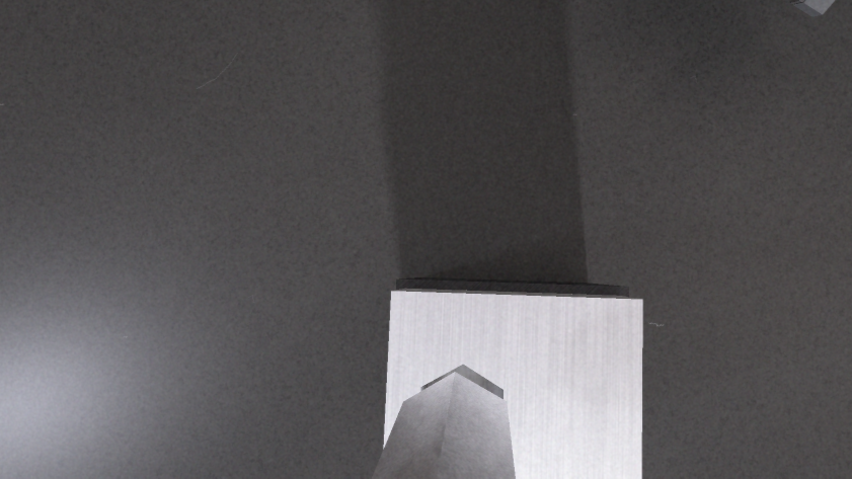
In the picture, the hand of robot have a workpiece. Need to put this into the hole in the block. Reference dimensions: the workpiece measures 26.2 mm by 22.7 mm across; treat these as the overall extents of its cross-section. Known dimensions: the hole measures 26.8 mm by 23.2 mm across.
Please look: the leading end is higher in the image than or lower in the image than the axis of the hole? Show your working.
Leading end at (455, 431), hole at (461, 412)
Gap along the axis ≈ 38.3 mm
Pushed straight in, it lands at (461, 396)
Its miss has a component of 16.0 px toward the top of the picture
Scale that way ≈ 3.67 px/mm
Offset = 16.0 / 3.67 = 4.4 mm
So: higher
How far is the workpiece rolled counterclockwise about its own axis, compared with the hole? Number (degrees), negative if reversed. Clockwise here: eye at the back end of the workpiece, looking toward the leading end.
2
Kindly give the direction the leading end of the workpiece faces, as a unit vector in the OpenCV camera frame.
[0.00, 0.00, 1.00]
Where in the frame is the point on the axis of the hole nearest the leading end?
(454, 451)
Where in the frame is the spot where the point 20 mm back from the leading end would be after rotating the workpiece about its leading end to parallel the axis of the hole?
(449, 458)
